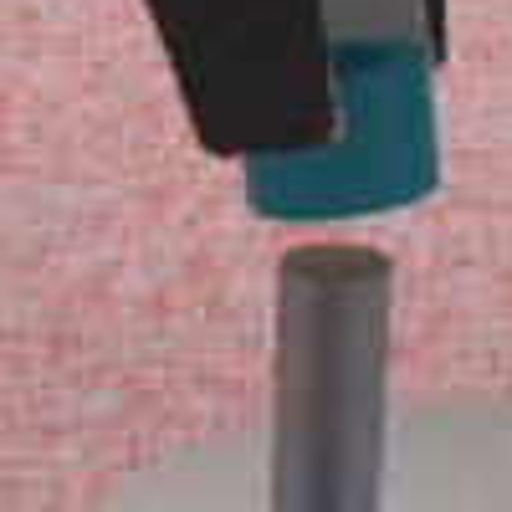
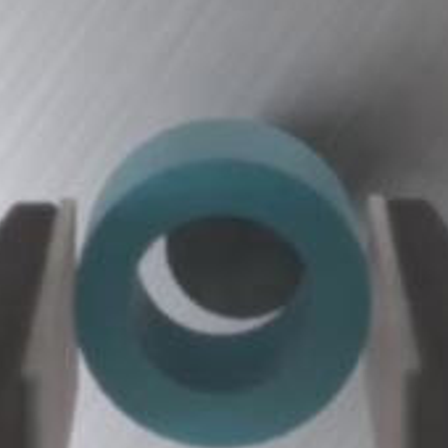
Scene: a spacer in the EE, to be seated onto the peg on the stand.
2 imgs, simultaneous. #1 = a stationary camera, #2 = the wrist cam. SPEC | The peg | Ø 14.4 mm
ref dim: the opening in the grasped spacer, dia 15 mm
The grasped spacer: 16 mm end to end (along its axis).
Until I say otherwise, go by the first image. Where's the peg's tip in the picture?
(335, 261)

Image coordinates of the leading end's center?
(344, 193)

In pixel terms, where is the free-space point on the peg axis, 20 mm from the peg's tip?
(342, 100)

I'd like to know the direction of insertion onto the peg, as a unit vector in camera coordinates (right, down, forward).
[-0.02, 0.84, 0.54]

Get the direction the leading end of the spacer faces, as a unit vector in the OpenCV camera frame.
[0.14, 0.86, 0.48]

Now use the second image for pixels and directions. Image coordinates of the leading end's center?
(222, 251)

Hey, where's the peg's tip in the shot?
(242, 241)

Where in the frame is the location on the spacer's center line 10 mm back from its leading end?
(222, 284)

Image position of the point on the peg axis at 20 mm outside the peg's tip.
(239, 266)

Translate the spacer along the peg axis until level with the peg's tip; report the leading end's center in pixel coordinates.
(224, 242)

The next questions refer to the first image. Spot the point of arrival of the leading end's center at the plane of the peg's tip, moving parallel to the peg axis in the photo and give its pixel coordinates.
(341, 257)

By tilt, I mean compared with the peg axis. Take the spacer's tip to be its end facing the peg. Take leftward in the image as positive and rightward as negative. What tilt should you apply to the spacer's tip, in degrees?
9.1°

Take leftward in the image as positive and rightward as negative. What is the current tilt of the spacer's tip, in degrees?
-9.1°

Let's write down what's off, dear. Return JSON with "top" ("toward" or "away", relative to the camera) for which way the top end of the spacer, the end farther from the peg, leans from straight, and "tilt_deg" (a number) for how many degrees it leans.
{"top": "away", "tilt_deg": 3.2}

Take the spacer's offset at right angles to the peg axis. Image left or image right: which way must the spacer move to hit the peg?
Image left

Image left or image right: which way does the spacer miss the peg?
Image right

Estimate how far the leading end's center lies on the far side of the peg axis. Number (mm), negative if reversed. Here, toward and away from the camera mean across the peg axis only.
+2

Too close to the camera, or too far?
Too far.

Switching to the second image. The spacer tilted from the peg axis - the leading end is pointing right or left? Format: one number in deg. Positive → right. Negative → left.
-1.2
